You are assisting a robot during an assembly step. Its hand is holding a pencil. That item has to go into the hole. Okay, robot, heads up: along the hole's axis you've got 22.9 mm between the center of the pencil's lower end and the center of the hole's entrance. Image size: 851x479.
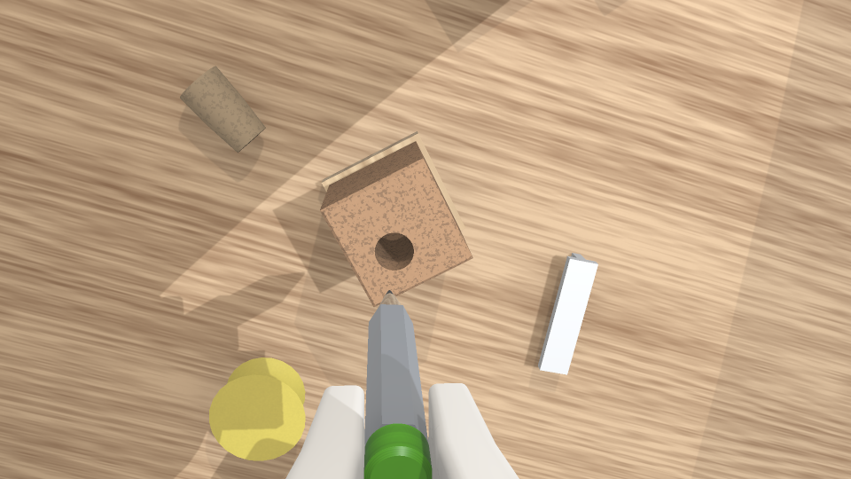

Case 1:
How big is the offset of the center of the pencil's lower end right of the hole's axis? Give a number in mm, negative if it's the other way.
-2
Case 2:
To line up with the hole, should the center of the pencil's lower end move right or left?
right
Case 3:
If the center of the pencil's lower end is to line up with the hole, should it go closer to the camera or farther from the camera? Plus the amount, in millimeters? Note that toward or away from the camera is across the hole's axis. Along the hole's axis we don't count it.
closer, 5 mm
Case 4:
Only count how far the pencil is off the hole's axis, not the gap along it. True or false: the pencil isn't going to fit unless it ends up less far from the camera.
True
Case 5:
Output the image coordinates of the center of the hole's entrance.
(394, 251)
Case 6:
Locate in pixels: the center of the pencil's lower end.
(389, 292)
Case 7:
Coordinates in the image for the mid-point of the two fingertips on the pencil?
(396, 439)
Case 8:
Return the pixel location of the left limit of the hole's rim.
(374, 252)
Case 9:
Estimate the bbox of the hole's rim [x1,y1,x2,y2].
[374, 232, 413, 270]
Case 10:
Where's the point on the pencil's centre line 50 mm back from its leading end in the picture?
(393, 370)
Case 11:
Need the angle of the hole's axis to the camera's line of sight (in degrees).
15°
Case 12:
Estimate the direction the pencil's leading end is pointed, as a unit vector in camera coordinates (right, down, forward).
[-0.07, -0.26, 0.96]
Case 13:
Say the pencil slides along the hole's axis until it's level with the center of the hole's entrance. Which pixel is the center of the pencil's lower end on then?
(388, 267)
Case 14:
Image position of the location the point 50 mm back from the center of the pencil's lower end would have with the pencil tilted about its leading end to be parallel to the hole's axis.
(393, 370)
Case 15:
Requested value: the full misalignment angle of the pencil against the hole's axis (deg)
0°
